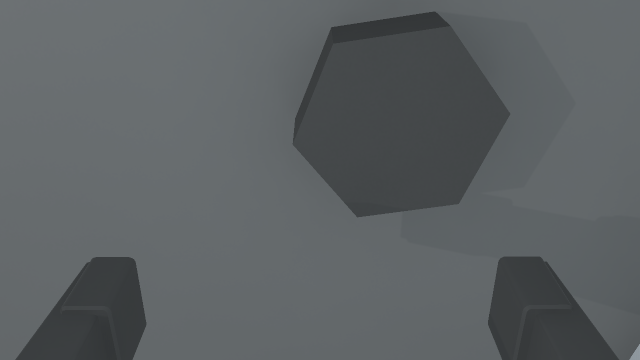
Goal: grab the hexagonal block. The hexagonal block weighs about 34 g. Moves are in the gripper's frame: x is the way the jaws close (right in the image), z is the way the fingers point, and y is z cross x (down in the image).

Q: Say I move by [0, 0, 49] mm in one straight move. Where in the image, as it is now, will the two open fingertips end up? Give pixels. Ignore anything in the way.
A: [190, 182] and [443, 182]

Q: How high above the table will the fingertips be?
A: 10 mm

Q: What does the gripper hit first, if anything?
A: The hexagonal block

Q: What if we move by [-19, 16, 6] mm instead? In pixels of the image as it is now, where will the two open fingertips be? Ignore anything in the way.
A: [73, 333] and [389, 332]
